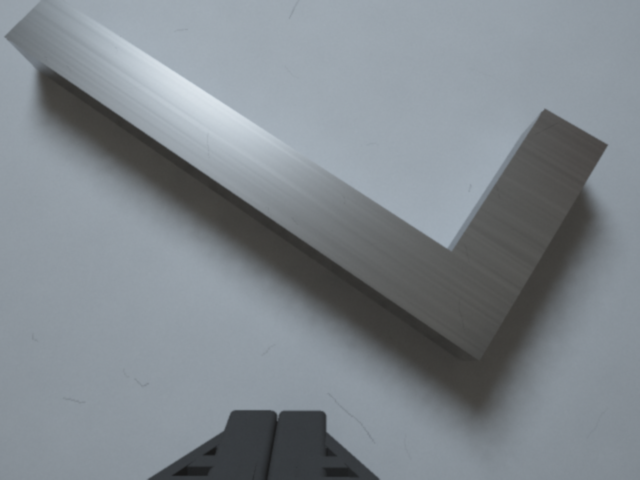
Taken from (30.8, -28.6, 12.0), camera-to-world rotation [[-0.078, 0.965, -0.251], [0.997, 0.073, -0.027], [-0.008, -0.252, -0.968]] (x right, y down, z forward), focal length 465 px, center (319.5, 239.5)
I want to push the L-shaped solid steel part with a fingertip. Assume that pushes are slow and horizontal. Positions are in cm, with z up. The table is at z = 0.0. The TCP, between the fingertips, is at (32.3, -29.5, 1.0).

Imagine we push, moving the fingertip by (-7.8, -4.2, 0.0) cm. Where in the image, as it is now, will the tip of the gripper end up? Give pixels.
(150, 104)

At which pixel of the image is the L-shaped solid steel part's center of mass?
(309, 176)

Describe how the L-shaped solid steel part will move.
It slides, and turns clockwise by about 10° (seen from above).

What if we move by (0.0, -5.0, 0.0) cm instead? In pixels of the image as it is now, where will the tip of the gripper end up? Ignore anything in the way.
(59, 410)

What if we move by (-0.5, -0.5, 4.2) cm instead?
(219, 433)
